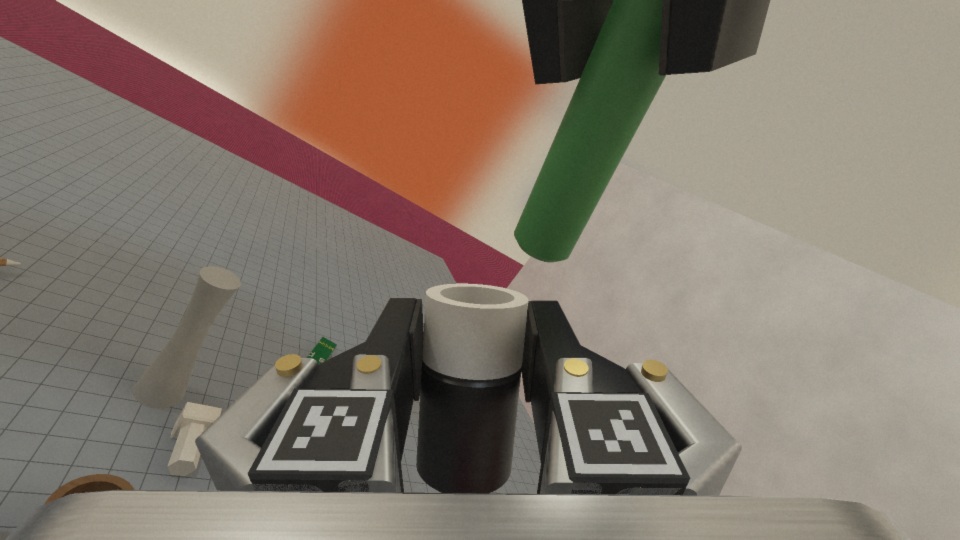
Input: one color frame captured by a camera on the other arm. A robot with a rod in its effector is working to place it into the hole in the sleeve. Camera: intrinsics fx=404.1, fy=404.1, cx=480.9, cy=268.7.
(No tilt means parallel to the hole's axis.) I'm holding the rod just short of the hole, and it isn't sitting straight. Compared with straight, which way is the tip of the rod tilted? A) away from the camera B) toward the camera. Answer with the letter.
A
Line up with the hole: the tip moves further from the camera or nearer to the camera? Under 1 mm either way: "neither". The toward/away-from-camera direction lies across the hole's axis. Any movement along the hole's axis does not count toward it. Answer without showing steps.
nearer
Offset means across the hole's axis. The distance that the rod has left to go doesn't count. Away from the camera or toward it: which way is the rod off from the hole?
away
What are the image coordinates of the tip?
[538, 249]
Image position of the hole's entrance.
[477, 294]
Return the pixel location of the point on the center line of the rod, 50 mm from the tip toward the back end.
[639, 40]
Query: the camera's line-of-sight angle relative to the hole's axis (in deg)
77°
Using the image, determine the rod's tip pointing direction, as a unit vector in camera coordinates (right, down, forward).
[-0.32, 0.79, 0.52]
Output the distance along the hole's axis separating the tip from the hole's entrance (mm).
12.3 mm
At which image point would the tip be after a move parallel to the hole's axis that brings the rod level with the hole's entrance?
[534, 295]
